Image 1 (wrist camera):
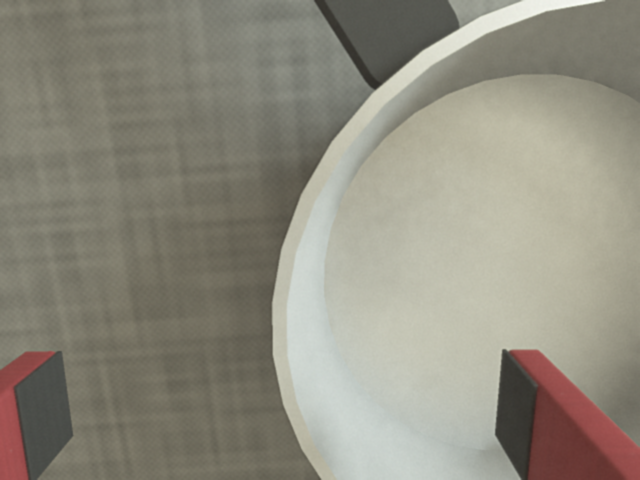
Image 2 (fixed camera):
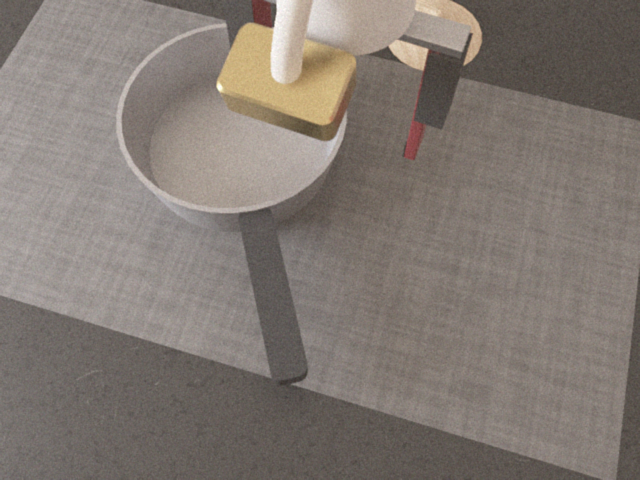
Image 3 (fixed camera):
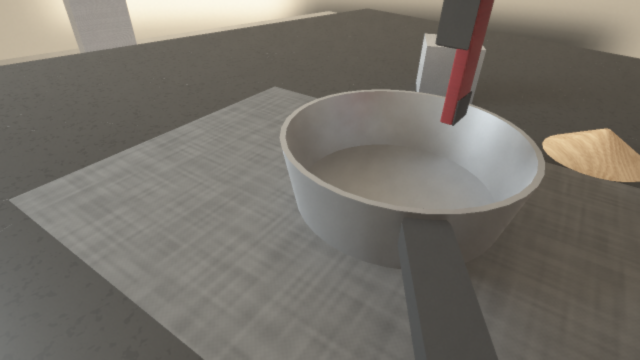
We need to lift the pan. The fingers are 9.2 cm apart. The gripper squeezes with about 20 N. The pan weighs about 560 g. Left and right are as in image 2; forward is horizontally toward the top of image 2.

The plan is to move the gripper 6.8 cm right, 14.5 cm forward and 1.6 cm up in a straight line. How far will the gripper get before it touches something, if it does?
All the way
